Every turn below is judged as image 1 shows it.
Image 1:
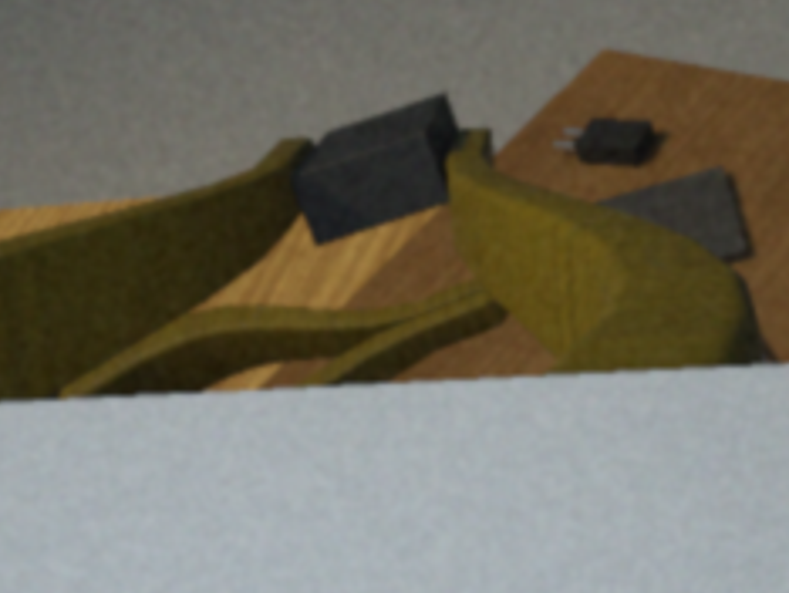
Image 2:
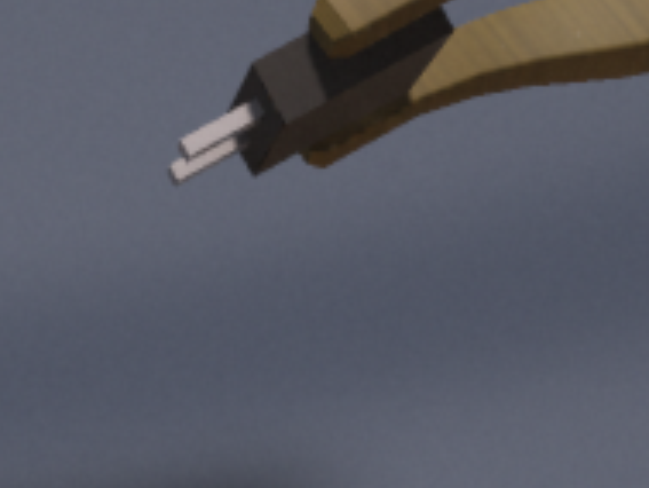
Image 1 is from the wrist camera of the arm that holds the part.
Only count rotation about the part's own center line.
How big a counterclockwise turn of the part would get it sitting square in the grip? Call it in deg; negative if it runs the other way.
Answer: -16
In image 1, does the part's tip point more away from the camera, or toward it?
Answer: away
